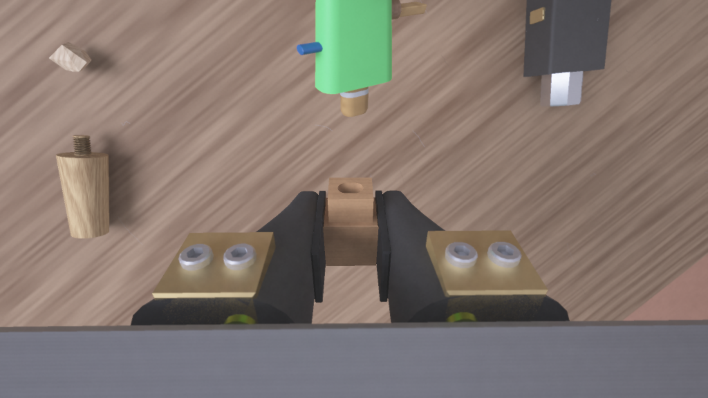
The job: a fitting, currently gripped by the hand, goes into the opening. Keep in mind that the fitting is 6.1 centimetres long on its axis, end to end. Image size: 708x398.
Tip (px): [354, 112]
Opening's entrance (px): [350, 187]
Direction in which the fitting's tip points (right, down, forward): [0.00, 0.78, 0.63]
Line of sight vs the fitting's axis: 65°
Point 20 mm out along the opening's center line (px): [350, 116]
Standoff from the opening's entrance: 20.7 mm
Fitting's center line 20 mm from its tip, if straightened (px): [354, 13]
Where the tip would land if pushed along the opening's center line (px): [354, 185]
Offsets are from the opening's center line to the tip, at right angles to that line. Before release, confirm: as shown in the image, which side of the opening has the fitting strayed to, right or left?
Right
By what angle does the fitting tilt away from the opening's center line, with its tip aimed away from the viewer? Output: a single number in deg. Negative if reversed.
0
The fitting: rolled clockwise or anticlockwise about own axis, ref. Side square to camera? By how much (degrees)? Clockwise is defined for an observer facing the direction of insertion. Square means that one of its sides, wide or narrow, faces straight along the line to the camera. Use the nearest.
Anticlockwise, 31°
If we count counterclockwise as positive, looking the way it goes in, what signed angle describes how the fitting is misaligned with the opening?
30°
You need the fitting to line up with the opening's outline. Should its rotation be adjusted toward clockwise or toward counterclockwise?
It should be adjusted toward clockwise.
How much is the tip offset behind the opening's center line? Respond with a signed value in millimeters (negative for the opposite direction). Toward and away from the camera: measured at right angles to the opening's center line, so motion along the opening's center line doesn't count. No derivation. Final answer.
+0.9
